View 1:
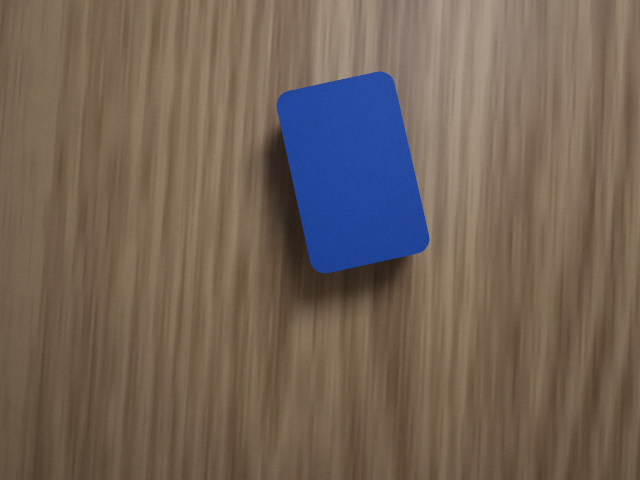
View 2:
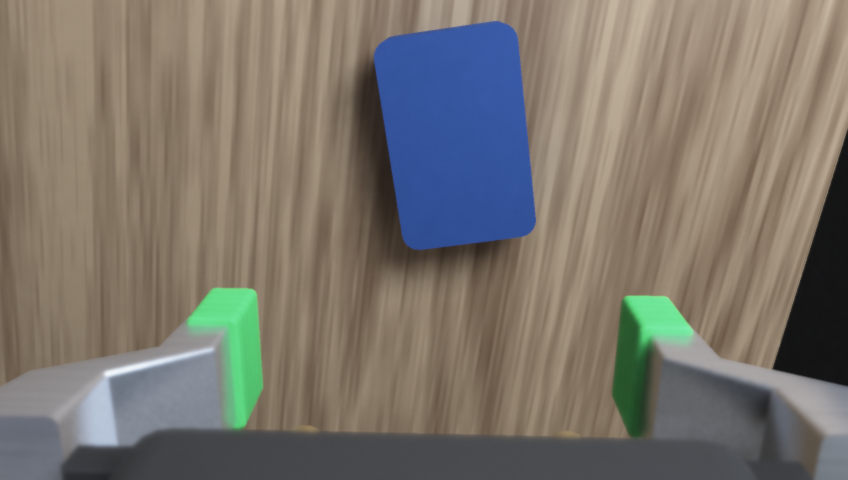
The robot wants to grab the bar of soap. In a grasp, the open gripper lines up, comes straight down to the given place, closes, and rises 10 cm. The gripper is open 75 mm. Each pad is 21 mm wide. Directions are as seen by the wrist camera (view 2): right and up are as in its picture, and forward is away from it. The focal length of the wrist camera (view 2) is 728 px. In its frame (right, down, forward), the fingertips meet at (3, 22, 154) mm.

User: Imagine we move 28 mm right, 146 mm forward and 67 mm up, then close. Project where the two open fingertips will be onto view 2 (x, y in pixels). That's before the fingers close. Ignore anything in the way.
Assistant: (407, 130) and (590, 132)

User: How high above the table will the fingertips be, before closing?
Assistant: 12 mm

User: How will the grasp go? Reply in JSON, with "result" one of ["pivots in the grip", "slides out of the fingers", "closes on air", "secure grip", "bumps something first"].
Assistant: {"result": "bumps something first"}

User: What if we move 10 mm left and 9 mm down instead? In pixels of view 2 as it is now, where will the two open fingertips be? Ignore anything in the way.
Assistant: (215, 385) and (570, 392)

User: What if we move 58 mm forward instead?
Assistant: (305, 313) and (563, 318)

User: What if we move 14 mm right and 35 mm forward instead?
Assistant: (344, 322) and (634, 327)
